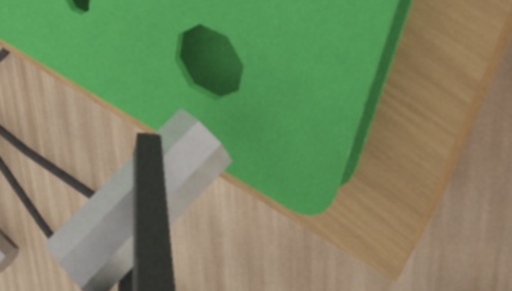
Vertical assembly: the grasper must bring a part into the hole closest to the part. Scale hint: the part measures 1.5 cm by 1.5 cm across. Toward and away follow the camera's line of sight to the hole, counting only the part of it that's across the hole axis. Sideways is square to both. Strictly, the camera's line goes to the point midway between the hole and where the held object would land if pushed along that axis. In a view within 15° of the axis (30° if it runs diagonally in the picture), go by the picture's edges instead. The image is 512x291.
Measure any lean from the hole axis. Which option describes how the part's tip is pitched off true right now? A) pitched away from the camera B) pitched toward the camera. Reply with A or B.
B
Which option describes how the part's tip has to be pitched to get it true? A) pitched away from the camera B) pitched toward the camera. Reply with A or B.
A
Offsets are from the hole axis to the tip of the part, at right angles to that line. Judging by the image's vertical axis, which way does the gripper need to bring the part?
Up
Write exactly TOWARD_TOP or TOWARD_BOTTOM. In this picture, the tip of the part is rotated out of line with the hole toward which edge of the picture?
TOWARD_TOP
